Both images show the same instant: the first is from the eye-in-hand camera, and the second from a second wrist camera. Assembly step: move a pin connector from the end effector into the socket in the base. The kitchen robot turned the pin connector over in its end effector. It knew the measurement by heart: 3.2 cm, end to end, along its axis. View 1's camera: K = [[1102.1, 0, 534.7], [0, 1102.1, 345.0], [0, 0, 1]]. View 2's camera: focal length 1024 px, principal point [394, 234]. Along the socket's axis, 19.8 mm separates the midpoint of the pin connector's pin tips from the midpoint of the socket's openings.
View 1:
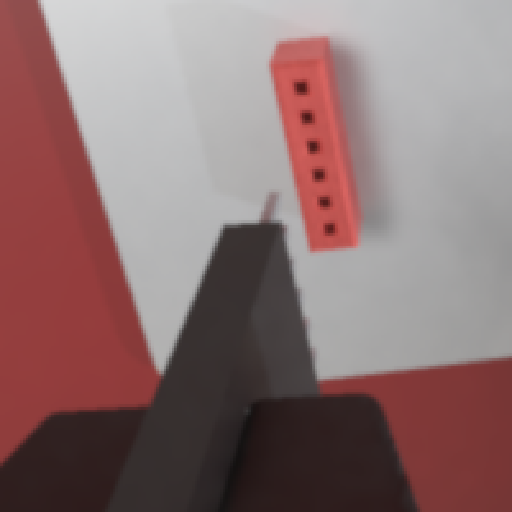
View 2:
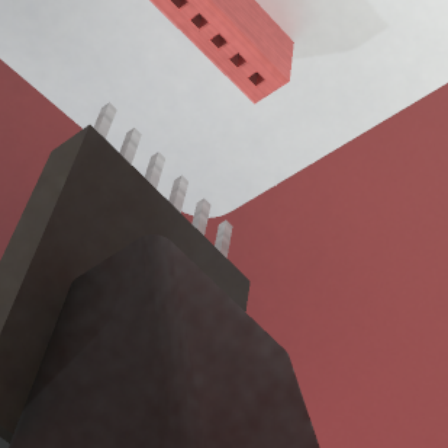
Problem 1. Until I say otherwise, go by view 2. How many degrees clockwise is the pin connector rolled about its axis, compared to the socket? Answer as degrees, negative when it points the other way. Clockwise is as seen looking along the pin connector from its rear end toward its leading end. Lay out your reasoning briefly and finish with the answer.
Across its leading end, its midline runs from [105, 104] to [228, 228]
Matched to the socket, that would run from [104, 105] to [230, 227]
So it's rolled about 1° clockwise
=> 1
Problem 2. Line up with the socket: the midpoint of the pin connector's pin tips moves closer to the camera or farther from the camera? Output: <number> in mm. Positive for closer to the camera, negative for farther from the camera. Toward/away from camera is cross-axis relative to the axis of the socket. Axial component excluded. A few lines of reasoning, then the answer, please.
View 2: leading end at [170, 169], socket at [208, 32]
View 1: leading end at [294, 277], socket at [315, 161]
Let g be the gap along the axis, d the offset away from view 2's camera, and s the offset to the right in view 2
s ≈ -0.6 mm
In view 2 it looks 10.5 mm out along the axis: 0.55 g + 0.83 d = 10.5
In view 1 it looks 8.1 mm out along the axis: 0.37 g - 0.79 d - 0.49 s = 8.1
Solving: g = 19.9 mm, d = -0.6 mm
=> -0.6
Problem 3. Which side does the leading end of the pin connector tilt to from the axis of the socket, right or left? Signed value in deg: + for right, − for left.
2
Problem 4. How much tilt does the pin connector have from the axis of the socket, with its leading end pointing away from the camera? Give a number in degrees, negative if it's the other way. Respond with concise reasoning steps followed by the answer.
Leading end at [170, 169]
10 mm back along its center line: [146, 251]
If it were straight, that would be at [148, 264]
The difference has a component of 12.2 px closer to the camera
At about 10.38 px/mm, that's 12.2 / 10.38 = 1.2 mm
Its rear end leans asin(1.2 / 10) = 7° that way, so its leading end points farther from the camera
=> 7
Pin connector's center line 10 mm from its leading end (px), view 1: [269, 365]
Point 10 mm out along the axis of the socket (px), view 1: [305, 209]
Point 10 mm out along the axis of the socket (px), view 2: [194, 98]
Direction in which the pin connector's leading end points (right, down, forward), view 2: [-0.02, -0.59, 0.80]
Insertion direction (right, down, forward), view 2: [-0.01, -0.69, 0.73]
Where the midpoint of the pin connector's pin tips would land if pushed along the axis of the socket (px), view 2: [203, 25]
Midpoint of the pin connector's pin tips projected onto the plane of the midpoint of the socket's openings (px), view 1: [316, 170]
